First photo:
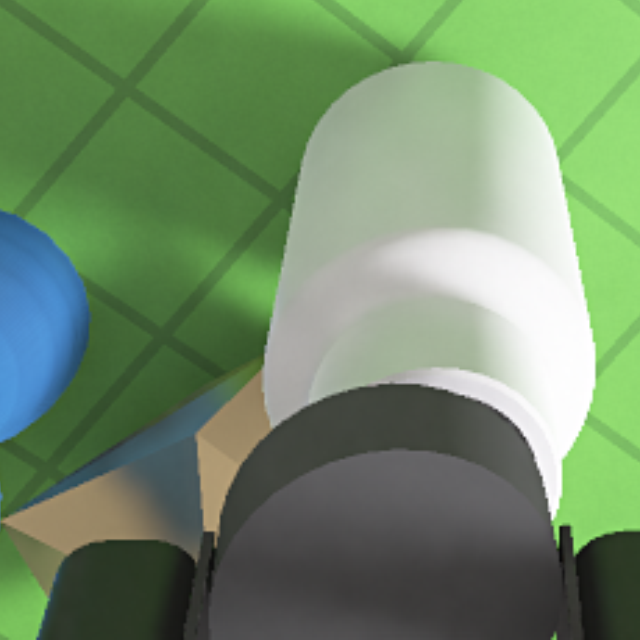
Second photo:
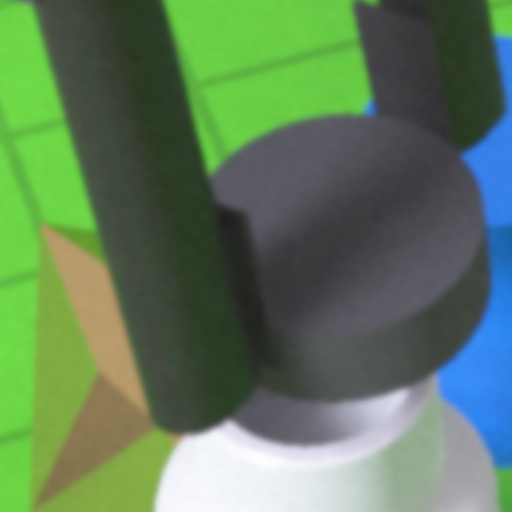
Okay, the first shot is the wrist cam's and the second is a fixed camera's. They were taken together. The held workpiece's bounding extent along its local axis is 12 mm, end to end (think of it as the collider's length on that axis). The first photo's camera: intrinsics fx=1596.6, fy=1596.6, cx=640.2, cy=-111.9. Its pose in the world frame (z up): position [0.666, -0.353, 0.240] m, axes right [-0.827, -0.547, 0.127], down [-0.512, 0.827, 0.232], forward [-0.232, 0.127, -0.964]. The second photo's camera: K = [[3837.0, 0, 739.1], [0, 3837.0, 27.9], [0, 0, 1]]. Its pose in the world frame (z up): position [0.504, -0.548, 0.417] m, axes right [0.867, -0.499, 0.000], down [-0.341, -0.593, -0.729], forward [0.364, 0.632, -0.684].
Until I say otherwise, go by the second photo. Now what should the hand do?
Swing the held workpiece's tail end 2° away from the viewer, pivoting on its leading end. Shift the held workpiece 4.9 mm to the left and 2.1 mm toward the viewer. Then guide it straight on.
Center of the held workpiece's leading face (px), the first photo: (386, 528)
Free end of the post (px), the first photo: (431, 489)
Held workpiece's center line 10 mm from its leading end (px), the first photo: (388, 592)
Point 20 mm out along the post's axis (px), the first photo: (431, 610)
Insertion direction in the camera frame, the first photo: [-0.13, -0.23, 0.96]
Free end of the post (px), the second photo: (312, 369)
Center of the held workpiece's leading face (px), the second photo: (347, 290)
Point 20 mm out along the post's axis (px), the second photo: (298, 251)
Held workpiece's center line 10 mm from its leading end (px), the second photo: (338, 233)
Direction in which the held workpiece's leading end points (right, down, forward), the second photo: [0.03, 0.70, 0.71]
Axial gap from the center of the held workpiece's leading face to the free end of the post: 10.4 mm
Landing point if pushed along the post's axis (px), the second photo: (353, 351)
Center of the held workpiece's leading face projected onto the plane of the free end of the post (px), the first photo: (388, 469)
